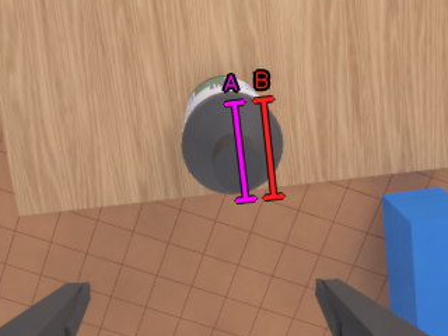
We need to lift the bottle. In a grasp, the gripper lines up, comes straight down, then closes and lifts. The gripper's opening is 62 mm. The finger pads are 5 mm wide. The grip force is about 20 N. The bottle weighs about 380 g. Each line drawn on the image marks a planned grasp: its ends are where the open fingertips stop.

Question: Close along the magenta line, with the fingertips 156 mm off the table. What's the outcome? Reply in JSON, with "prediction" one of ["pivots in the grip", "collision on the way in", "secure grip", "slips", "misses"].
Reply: {"prediction": "secure grip"}
